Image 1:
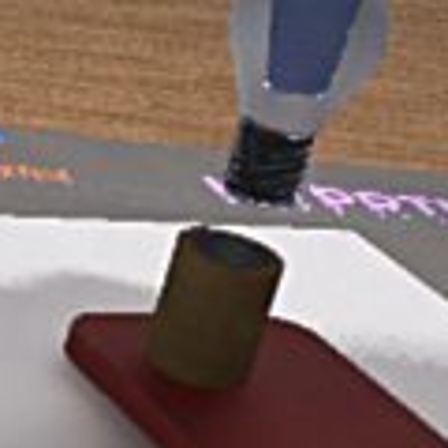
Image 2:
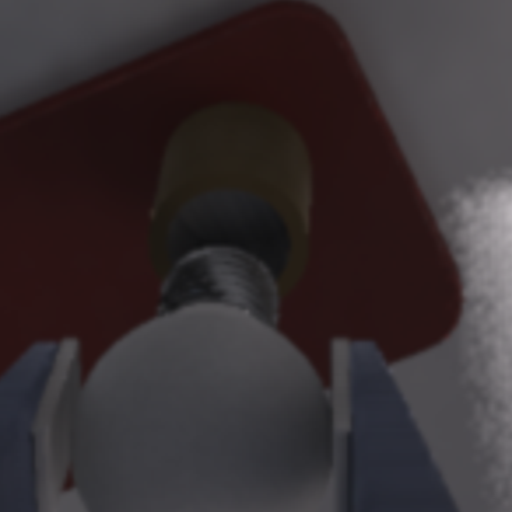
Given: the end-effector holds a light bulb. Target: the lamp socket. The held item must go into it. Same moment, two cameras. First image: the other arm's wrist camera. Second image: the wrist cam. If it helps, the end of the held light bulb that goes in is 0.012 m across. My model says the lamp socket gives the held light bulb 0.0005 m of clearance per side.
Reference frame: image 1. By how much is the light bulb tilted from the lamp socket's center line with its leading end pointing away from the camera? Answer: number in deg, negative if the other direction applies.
0
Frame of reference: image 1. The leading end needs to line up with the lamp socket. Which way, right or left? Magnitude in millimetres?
Left, 1 mm
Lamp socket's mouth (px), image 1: [231, 250]
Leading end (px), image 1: [256, 194]
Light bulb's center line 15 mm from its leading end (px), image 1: [286, 98]
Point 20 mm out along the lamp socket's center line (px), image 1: [270, 124]
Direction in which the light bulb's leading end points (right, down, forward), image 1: [-0.21, 0.88, 0.43]
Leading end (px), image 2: [220, 296]
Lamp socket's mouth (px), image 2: [228, 244]
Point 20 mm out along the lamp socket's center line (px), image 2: [218, 342]
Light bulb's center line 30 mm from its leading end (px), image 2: [199, 469]
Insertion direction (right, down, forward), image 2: [-0.01, -0.39, 0.92]
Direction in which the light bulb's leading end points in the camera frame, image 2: [0.00, -0.38, 0.92]
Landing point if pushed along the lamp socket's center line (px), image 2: [224, 253]
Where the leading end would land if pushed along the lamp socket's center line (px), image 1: [238, 252]
